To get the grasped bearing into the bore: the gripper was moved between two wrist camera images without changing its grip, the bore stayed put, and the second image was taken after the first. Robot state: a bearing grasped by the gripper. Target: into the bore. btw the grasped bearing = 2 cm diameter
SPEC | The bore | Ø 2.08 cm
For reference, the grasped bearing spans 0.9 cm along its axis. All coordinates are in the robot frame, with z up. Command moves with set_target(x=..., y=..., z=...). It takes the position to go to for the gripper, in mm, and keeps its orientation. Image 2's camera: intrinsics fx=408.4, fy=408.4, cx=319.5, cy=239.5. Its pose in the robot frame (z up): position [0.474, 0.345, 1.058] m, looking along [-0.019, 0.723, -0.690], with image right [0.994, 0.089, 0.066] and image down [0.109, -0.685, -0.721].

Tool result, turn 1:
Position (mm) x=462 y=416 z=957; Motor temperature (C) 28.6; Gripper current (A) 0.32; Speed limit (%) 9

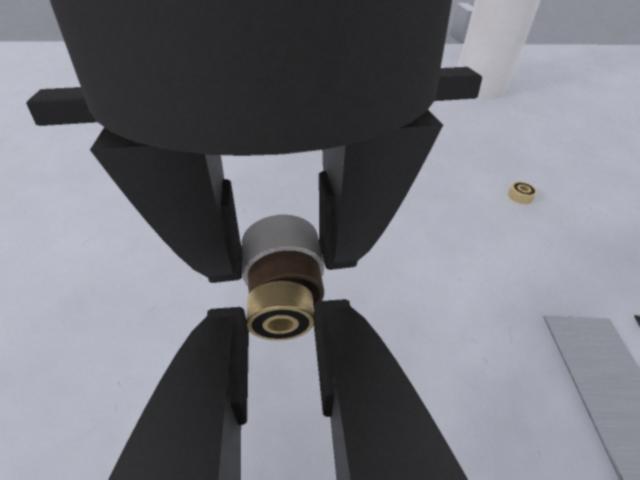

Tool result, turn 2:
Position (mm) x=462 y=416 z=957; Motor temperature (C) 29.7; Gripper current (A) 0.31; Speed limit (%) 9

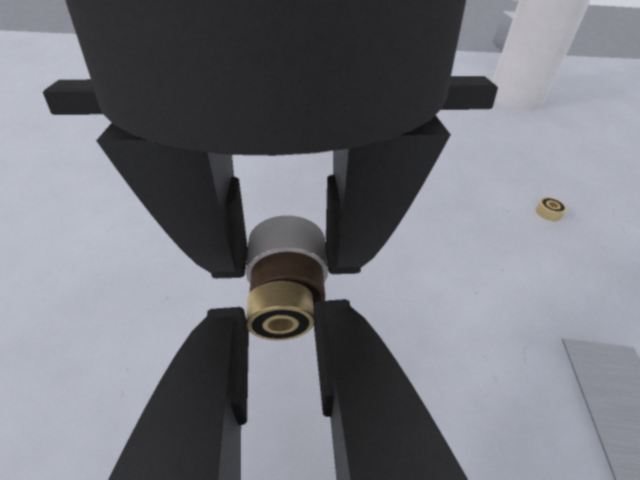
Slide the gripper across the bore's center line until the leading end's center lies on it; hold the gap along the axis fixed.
set_target(x=464, y=416, z=956)
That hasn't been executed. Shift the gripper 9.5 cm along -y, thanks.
set_target(x=462, y=321, z=957)
